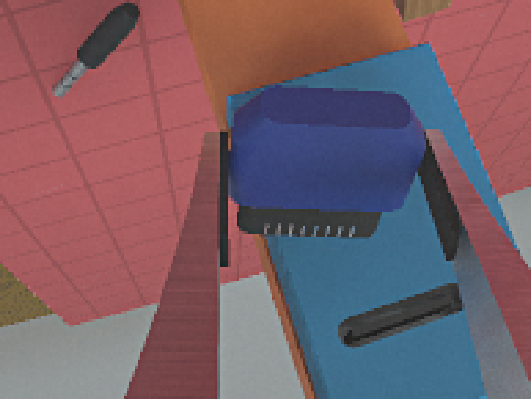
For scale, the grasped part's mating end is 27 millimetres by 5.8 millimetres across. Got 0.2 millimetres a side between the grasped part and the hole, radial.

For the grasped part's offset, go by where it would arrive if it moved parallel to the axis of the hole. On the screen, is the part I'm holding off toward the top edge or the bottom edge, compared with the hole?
top

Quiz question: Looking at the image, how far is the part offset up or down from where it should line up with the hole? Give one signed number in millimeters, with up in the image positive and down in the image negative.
+16.8 mm

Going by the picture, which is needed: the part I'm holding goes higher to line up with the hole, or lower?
lower

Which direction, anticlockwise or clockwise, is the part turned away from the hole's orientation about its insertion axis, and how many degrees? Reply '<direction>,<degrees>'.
clockwise,18

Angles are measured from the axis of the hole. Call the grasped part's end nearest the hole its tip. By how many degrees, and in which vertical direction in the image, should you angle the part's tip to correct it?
18° up

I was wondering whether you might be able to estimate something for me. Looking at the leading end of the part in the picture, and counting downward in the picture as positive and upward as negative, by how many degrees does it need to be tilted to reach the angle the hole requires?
-18°

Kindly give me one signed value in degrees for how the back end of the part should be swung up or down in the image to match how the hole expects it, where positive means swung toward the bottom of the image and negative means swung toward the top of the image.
+18°

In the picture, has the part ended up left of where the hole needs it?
Yes

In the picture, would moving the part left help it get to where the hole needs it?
No

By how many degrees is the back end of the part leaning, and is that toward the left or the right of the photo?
4°, toward the right.

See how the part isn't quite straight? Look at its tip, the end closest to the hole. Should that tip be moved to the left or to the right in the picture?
Right
